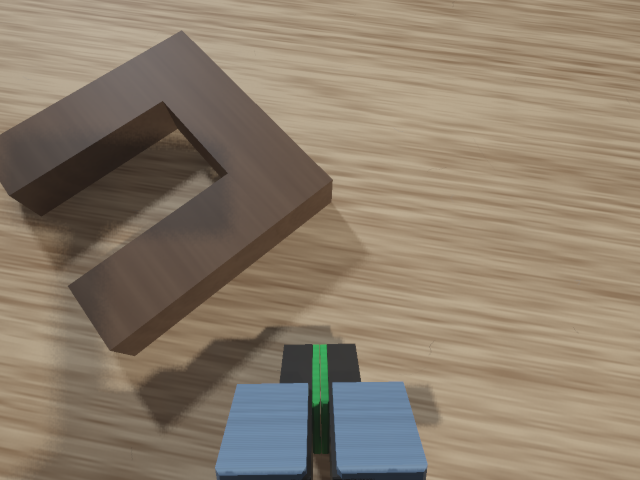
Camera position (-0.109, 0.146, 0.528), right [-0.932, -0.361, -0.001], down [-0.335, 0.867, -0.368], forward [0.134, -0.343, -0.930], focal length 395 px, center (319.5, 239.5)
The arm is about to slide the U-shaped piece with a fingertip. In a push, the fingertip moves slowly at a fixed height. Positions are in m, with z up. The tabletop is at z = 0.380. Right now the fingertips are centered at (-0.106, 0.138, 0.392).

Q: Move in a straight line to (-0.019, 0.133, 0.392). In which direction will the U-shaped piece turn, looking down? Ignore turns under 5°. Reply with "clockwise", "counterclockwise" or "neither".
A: clockwise

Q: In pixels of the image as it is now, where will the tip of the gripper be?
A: (101, 263)
